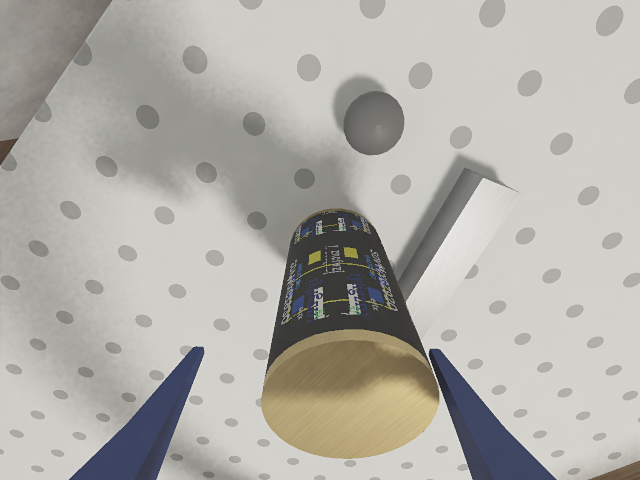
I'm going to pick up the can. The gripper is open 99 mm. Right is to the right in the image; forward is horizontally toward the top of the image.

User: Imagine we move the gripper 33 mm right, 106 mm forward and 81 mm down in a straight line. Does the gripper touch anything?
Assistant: No.
